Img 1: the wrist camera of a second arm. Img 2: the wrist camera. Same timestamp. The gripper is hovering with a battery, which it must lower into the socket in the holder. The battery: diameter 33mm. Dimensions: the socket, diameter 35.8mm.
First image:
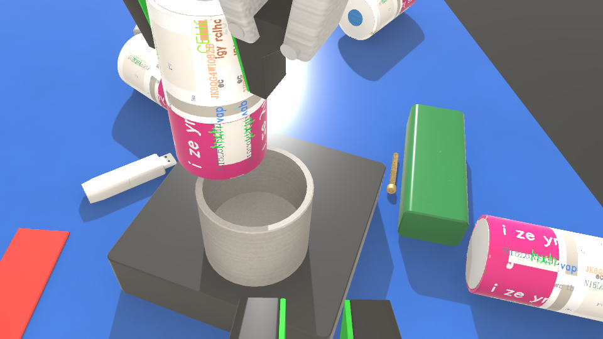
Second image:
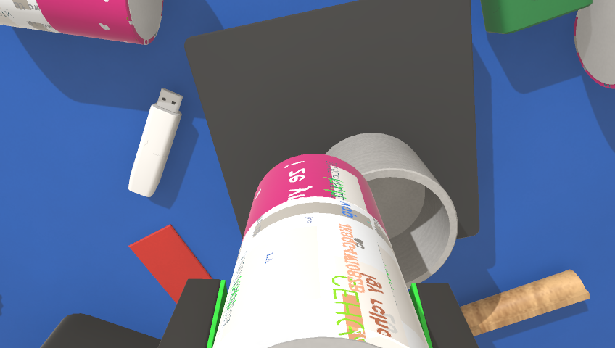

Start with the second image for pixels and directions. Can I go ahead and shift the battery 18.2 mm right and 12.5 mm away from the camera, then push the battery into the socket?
Yes. It's already straight, so go ahead.
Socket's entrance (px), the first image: (255, 184)
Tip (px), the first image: (222, 147)
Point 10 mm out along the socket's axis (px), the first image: (254, 164)
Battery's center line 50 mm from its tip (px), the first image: (209, 24)
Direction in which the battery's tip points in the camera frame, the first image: [-0.05, 0.68, 0.73]
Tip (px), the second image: (313, 210)
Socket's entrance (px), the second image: (386, 235)
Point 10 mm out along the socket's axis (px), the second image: (393, 255)
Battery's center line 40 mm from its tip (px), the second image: (317, 312)
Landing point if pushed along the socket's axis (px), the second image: (313, 209)
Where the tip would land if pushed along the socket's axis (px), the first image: (222, 147)
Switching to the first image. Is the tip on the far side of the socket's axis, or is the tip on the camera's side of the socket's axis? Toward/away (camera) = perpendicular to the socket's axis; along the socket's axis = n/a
Far side
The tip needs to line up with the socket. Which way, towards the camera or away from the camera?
Towards
